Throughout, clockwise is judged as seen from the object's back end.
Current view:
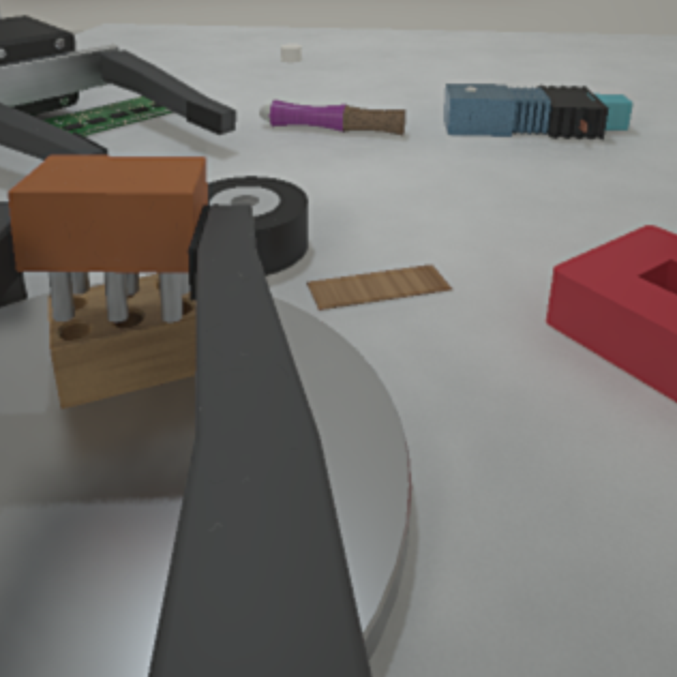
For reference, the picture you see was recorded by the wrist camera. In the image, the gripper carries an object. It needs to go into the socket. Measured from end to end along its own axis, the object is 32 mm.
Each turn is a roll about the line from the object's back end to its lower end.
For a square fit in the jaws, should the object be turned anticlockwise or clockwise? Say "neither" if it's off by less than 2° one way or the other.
neither

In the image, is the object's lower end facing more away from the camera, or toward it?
away
